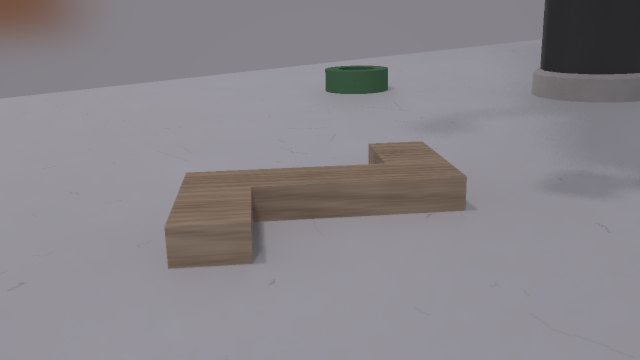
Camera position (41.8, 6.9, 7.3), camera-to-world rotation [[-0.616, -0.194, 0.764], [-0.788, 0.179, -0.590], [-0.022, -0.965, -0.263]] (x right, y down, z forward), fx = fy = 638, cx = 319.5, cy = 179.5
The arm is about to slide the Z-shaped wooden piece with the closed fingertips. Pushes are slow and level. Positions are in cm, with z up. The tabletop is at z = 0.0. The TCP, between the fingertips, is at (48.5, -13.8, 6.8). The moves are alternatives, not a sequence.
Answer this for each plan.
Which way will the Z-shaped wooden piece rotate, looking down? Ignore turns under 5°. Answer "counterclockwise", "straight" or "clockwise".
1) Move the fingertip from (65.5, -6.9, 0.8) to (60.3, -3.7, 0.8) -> counterclockwise
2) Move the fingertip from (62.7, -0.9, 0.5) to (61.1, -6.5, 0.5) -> clockwise
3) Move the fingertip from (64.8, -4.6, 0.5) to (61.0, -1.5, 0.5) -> counterclockwise
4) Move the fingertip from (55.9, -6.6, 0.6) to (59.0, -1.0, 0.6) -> clockwise
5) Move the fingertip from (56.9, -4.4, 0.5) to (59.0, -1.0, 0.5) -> clockwise
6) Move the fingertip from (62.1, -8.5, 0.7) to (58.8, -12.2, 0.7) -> clockwise
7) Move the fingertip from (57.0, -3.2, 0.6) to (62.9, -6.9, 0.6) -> clockwise
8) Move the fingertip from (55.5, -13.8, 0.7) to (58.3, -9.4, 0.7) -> straight
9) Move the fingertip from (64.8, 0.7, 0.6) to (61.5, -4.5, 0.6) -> straight
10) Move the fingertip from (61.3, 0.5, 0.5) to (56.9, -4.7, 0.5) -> counterclockwise
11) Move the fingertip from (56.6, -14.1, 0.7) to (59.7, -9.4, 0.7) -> counterclockwise
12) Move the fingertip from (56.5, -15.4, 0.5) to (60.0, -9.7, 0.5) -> counterclockwise
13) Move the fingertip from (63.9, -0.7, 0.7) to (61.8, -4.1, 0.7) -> straight
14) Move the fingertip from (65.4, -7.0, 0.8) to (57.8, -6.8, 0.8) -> counterclockwise
